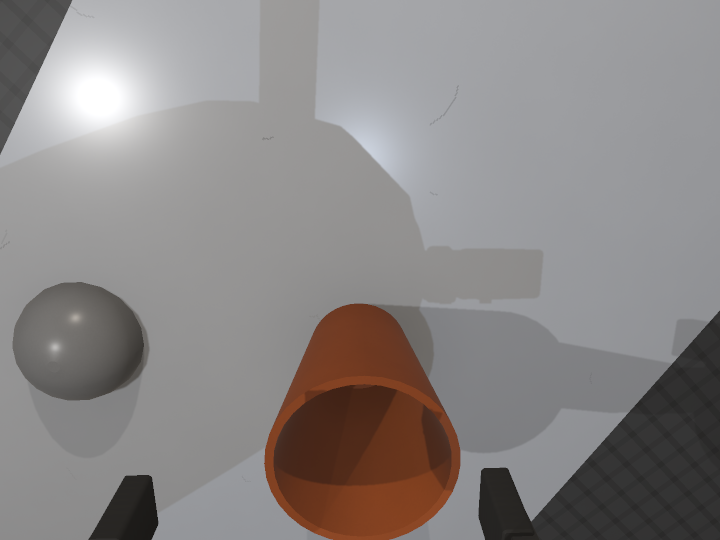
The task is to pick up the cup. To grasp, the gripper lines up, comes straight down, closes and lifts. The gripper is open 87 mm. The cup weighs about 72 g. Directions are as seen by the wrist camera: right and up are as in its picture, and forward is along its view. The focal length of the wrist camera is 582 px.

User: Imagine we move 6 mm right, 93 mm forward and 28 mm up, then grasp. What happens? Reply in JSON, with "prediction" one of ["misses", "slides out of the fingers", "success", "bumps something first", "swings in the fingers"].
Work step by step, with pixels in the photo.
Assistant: Open fingertips: (245, 349) and (448, 346)
Their height above the table: 70 mm
Way in: clear.
The fingers overlap it by 35 mm from their tips.
They meet a corner or a slope.
That's too steep for friction to hold.
Answer: {"prediction": "slides out of the fingers"}
